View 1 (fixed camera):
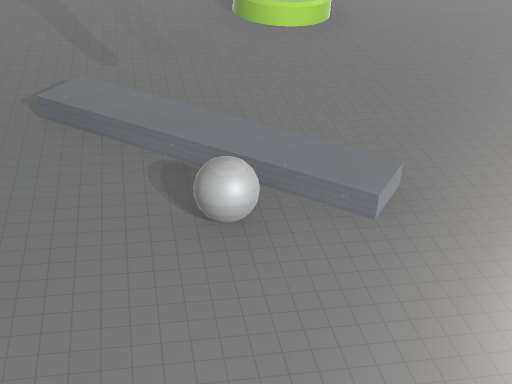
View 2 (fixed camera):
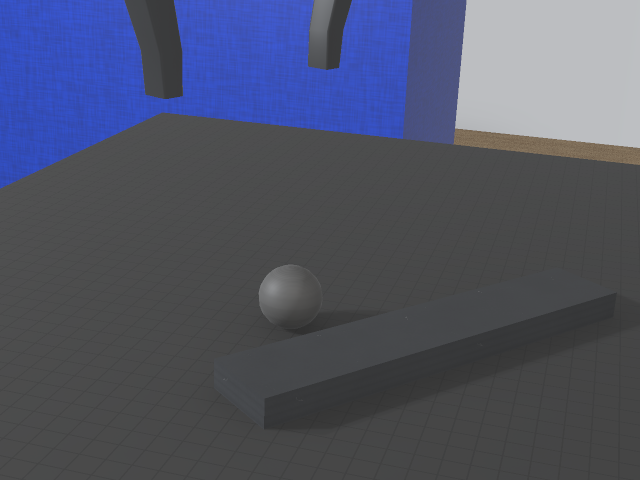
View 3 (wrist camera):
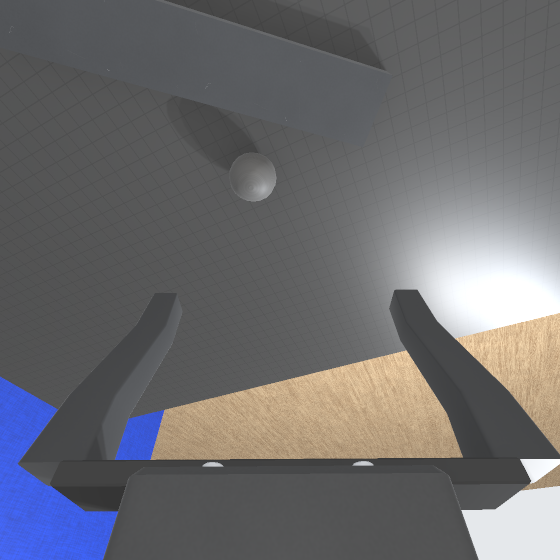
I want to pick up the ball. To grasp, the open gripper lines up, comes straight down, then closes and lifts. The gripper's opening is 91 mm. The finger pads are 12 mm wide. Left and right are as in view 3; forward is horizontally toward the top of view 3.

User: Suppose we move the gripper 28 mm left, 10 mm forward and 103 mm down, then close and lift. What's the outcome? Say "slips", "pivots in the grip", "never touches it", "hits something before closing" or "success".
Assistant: success

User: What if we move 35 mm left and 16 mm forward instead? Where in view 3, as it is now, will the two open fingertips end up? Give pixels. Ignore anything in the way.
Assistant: [86, 275] and [313, 271]

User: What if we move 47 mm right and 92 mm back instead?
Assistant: [286, 409] and [435, 407]

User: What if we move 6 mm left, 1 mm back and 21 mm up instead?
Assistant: [153, 342] and [389, 339]

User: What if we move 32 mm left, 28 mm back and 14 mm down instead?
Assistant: [136, 320] and [311, 318]

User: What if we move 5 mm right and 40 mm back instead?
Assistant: [205, 358] and [384, 356]

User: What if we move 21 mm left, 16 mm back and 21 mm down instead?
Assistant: [154, 296] and [332, 293]

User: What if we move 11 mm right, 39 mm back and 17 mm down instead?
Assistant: [221, 331] and [387, 329]

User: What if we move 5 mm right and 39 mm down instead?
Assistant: [206, 250] and [382, 247]
